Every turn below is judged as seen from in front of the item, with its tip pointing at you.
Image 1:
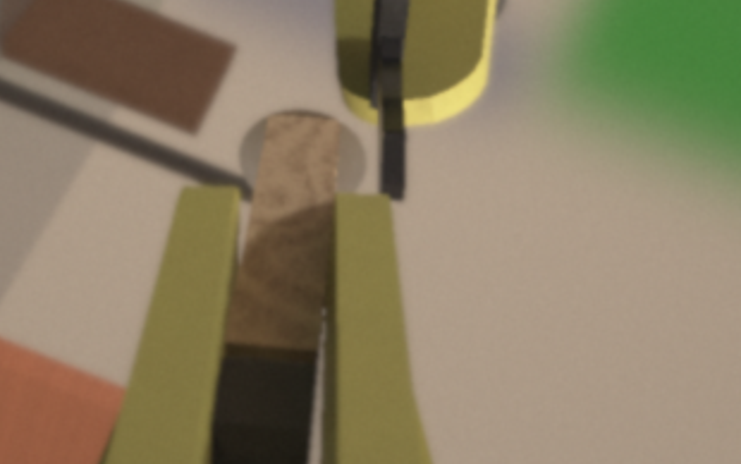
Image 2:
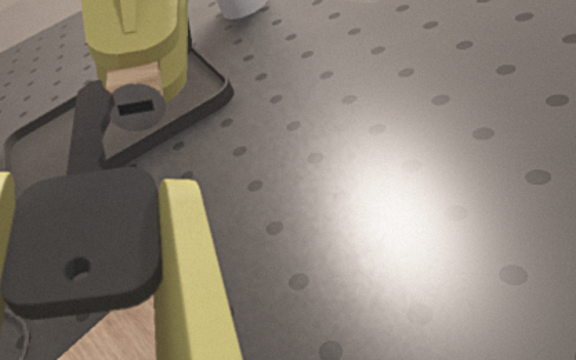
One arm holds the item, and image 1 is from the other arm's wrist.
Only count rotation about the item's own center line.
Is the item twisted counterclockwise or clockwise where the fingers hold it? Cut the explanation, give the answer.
clockwise

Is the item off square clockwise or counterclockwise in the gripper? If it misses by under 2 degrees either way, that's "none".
clockwise
